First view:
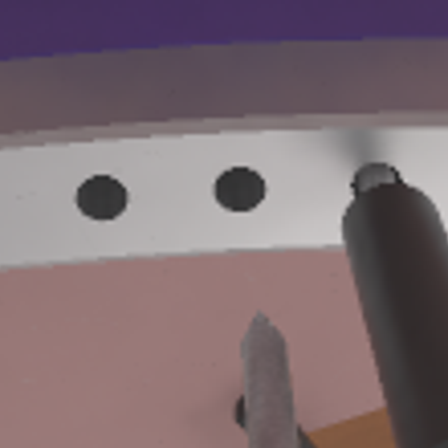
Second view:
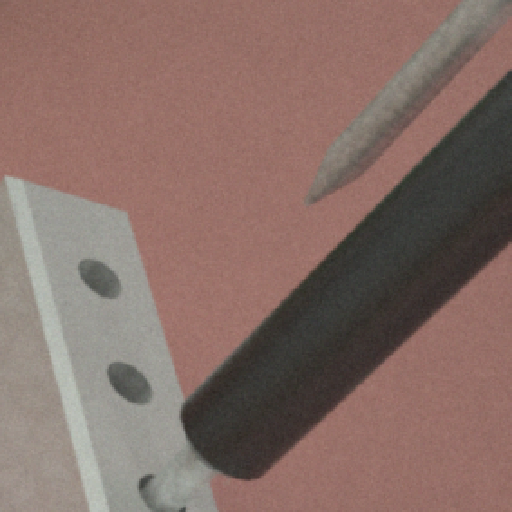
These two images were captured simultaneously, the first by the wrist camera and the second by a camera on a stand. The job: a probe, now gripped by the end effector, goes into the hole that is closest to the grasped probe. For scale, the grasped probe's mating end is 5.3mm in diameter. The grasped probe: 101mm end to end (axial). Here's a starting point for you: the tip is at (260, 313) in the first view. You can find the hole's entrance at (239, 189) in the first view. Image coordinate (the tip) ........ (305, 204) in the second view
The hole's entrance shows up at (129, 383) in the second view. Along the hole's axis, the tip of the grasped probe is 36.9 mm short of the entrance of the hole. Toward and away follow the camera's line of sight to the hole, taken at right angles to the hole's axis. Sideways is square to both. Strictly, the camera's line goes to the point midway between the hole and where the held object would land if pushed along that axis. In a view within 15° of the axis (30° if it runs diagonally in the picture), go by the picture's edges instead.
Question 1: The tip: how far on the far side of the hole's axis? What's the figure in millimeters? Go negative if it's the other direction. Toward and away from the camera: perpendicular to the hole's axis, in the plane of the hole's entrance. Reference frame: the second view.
0
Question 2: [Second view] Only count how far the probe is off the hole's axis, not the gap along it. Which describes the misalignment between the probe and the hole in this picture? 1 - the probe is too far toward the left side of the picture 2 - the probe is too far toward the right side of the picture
2
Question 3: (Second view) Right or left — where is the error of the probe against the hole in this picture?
Right
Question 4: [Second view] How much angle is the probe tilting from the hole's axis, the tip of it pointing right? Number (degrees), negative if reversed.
1
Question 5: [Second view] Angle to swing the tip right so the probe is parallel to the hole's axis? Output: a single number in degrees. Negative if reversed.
-1
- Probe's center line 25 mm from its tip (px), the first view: (272, 429)
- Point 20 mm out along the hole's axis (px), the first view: (249, 254)
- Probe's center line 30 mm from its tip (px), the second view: (467, 28)
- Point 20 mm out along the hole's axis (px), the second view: (218, 289)
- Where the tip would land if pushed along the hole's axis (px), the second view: (134, 384)
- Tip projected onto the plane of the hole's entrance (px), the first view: (240, 184)
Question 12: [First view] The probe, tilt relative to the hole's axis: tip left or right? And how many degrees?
Right, 1°
